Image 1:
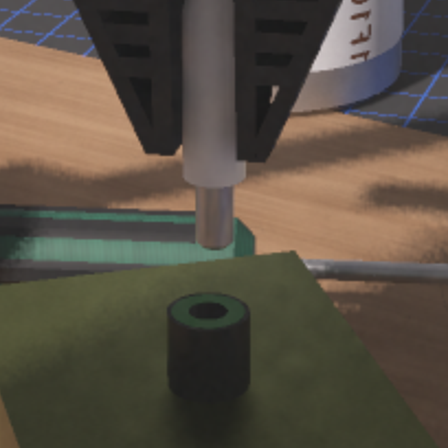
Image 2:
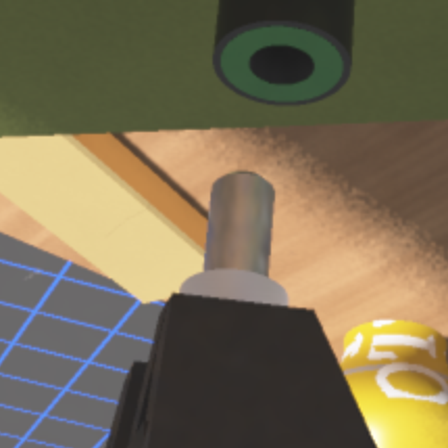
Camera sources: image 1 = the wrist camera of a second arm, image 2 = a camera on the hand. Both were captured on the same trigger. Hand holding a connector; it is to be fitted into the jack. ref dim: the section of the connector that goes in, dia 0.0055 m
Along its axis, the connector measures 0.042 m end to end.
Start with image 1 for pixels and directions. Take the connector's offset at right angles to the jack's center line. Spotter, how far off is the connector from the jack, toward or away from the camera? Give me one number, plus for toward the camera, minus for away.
+2.4 mm
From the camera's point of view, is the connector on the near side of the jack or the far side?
The near side.
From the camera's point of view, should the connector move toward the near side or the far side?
Toward the far side.
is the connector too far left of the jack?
no
